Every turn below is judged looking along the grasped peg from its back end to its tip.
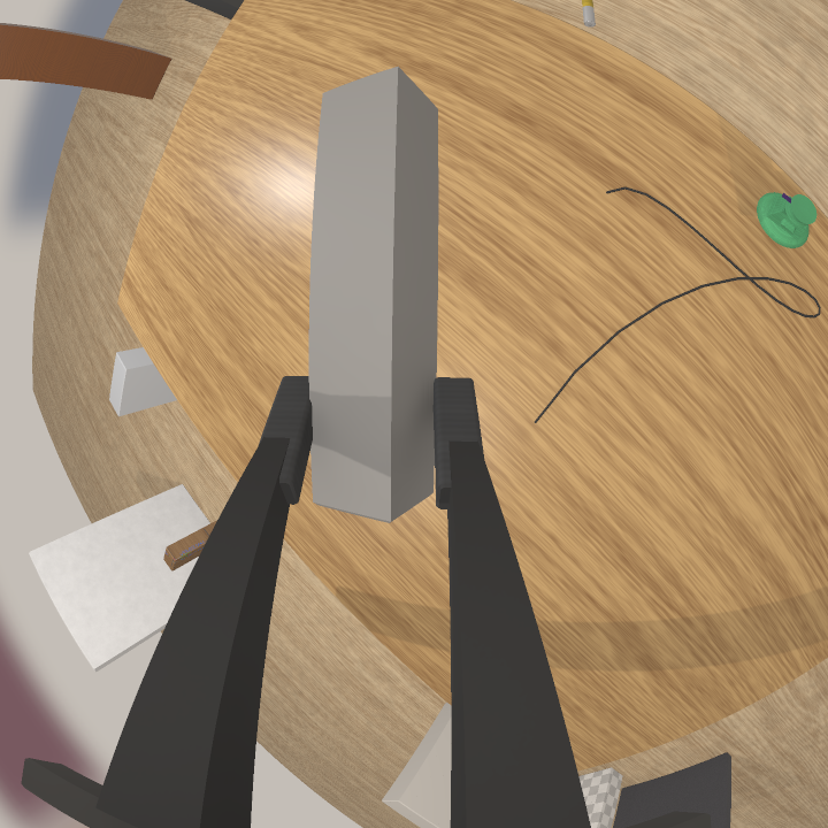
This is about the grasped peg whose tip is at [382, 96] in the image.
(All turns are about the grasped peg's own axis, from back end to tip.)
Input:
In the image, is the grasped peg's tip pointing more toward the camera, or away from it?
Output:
away

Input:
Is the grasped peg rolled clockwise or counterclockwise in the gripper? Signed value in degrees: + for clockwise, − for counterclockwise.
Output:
-27
